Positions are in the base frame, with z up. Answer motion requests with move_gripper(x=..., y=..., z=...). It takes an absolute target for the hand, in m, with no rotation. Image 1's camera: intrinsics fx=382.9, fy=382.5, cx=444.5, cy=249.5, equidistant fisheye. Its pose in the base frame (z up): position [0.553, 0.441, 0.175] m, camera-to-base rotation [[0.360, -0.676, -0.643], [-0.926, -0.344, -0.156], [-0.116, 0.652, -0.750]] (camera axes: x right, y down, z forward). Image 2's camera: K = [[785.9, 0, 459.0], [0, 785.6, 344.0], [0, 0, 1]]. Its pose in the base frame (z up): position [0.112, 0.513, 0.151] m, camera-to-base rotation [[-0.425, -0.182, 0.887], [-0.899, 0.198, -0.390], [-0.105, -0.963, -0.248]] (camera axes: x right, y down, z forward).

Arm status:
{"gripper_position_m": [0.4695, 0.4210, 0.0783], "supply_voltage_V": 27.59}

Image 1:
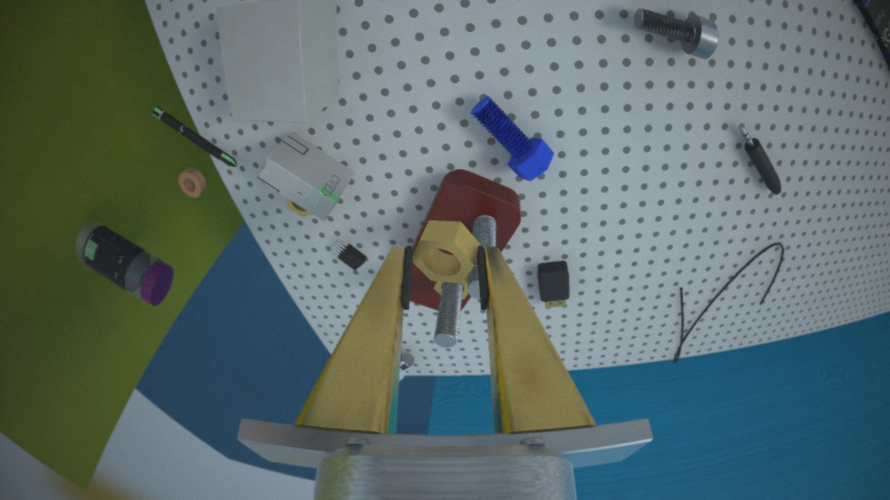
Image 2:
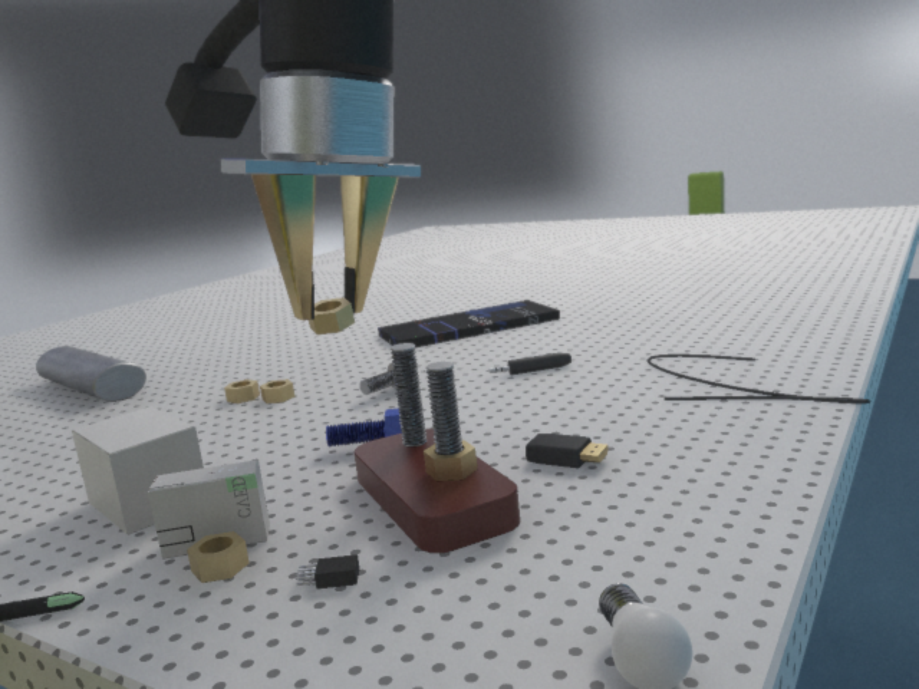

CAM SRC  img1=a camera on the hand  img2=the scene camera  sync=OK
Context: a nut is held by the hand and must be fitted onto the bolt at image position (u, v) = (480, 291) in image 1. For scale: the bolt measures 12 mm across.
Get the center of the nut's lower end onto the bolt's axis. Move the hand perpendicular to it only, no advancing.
move_gripper(x=0.4423, y=0.3970, z=0.0783)

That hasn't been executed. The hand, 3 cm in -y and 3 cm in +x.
move_gripper(x=0.4995, y=0.3910, z=0.0783)
